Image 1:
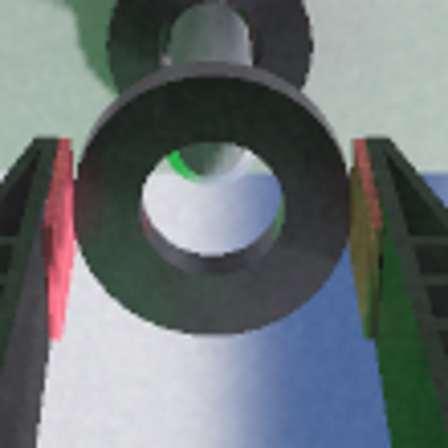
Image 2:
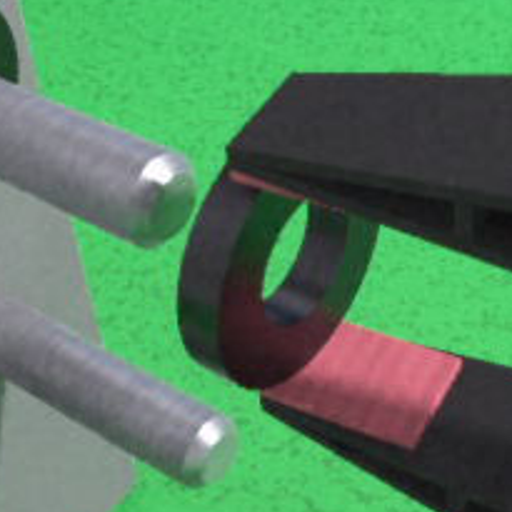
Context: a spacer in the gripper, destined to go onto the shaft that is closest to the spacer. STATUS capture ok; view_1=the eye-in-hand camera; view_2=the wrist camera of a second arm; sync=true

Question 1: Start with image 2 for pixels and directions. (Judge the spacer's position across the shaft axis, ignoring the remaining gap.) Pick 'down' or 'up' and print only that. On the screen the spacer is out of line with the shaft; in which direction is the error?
up
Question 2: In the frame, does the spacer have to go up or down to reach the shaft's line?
It has to go down in the frame.
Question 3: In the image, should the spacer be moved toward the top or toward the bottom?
Bottom
